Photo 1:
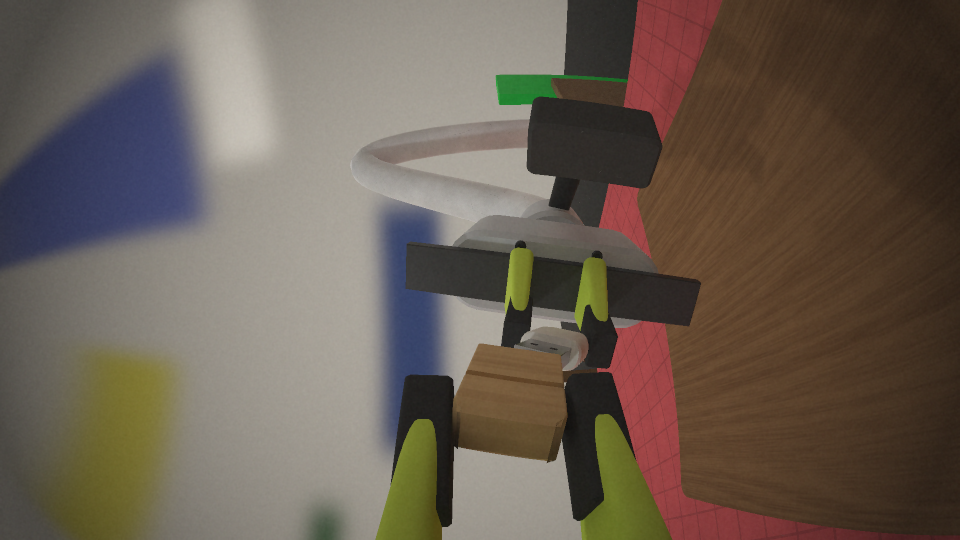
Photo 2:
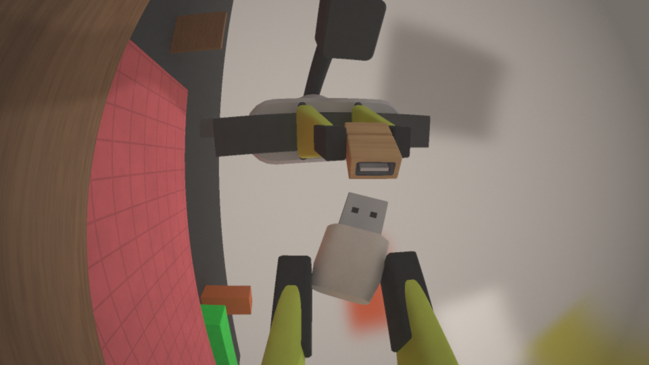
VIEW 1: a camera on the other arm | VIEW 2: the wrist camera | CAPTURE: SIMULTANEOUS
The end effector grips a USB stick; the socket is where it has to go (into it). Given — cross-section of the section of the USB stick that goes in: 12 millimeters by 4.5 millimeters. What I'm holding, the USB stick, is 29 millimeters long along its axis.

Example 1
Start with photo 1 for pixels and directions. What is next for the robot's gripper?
Tilt the USB stick's rear end 19° left and 11° towards the camera, pivoting on its tip. Shift the USB stick 3.9 mm left and 2.6 mm towards the camera. Then push it straight in.

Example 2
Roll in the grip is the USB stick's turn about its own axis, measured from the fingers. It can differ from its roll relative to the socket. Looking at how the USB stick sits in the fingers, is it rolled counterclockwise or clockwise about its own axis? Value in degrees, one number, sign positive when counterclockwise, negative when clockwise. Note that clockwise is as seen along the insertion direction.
+2
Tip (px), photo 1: [535, 359]
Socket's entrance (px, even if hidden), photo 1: [516, 369]
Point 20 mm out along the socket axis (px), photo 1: [521, 336]
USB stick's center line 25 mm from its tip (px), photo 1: [561, 343]
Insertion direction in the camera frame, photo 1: [-0.17, 0.20, -0.97]
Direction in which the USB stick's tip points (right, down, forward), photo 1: [-0.47, -0.02, -0.88]
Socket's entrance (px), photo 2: [375, 168]
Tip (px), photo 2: [367, 200]
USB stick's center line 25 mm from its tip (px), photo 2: [344, 280]
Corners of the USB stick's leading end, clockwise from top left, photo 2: [348, 191], [388, 201], [385, 209], [347, 199]
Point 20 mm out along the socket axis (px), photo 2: [387, 216]
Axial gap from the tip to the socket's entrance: 11.8 mm
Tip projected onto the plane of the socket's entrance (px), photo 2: [362, 174]
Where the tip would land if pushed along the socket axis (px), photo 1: [534, 381]

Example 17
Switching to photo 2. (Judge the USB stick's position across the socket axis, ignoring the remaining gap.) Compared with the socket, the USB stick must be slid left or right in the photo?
Right

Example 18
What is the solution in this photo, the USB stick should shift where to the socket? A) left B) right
B
